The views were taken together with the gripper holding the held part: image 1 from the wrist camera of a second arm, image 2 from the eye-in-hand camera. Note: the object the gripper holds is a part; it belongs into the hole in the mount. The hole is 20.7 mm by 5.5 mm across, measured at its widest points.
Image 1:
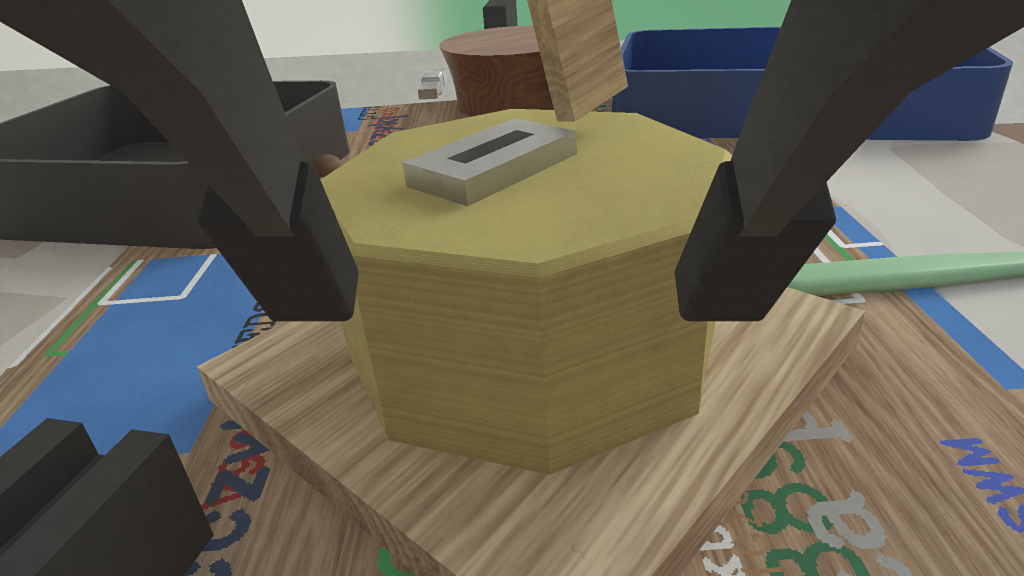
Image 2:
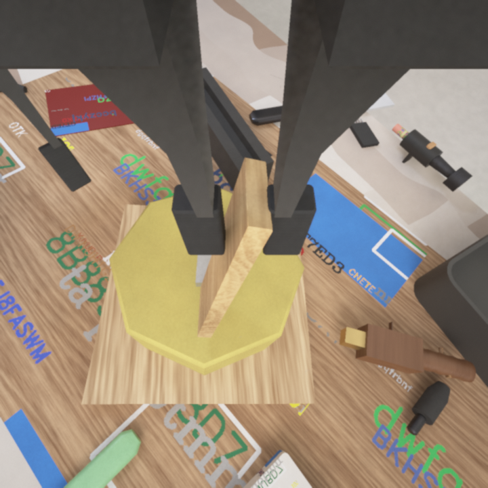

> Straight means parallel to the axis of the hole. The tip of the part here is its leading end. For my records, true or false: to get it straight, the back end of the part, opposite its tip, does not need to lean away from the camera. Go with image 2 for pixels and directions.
True
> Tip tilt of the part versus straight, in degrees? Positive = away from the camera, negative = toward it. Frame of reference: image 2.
-8°
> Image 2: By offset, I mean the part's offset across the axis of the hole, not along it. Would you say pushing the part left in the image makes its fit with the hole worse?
Yes
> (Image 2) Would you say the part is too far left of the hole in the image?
Yes
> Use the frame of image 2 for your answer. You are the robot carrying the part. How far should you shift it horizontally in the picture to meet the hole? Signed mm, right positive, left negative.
+4 mm
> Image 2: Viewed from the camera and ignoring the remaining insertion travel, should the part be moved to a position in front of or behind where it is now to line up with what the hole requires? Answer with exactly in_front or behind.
behind
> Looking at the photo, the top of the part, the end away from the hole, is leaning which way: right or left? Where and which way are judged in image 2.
right
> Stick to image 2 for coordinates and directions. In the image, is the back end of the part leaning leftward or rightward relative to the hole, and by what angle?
Rightward, 9°
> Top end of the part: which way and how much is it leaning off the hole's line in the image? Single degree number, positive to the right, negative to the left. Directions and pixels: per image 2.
9°
